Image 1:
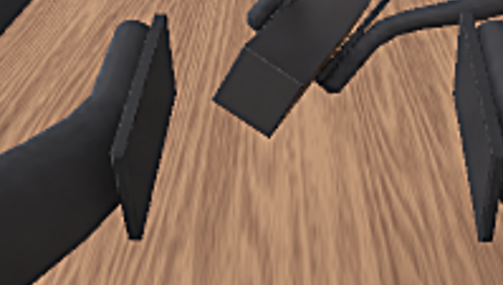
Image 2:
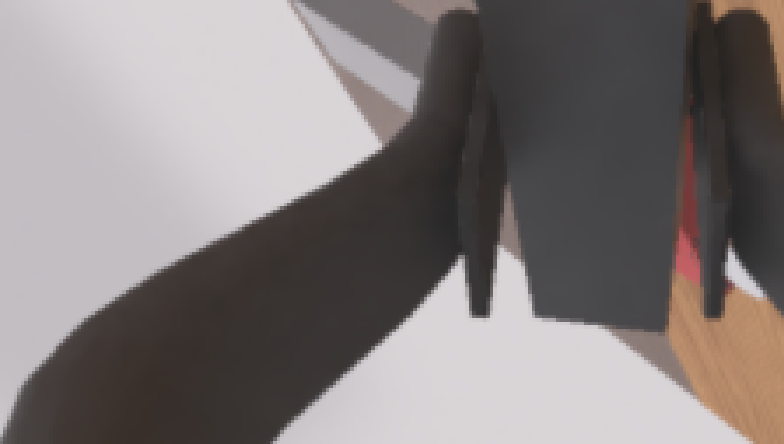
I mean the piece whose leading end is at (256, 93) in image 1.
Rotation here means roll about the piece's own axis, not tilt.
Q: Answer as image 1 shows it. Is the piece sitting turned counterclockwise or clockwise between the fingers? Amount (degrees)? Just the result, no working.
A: 7 deg counterclockwise
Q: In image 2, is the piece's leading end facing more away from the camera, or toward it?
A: Away
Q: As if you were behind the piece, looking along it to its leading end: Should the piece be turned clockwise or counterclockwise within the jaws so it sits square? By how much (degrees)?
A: 7 deg counterclockwise
